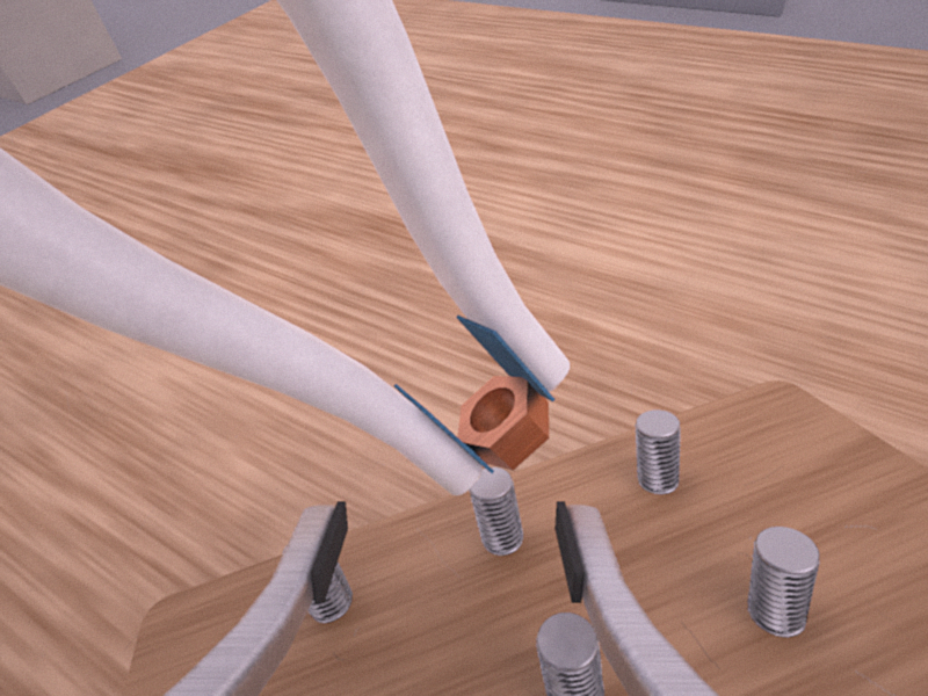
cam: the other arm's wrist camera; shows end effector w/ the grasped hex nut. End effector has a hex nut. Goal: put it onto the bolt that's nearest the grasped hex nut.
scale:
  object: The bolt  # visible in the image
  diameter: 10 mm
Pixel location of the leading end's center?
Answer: [515, 433]

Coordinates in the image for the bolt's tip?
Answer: [490, 482]

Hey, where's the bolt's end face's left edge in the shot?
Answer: [468, 486]

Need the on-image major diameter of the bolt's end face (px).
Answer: 44 px

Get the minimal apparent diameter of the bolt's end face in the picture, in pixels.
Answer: 31 px

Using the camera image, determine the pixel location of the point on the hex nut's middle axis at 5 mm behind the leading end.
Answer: [501, 419]

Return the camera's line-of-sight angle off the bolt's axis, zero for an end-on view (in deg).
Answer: 46°

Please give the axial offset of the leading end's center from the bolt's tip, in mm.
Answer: 13.1 mm

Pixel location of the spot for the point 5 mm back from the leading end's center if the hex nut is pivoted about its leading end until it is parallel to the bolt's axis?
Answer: [511, 413]

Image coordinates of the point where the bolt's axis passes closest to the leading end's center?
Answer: [479, 436]

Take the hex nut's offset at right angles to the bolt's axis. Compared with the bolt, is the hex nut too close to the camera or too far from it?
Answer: Too close

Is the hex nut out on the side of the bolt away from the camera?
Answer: No

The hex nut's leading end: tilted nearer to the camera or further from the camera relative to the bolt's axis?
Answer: Further

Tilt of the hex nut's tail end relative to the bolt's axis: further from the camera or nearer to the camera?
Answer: Nearer

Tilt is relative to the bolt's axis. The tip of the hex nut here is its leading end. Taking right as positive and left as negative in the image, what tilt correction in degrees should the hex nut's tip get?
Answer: -26°

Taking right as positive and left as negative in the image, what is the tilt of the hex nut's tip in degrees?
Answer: 26°
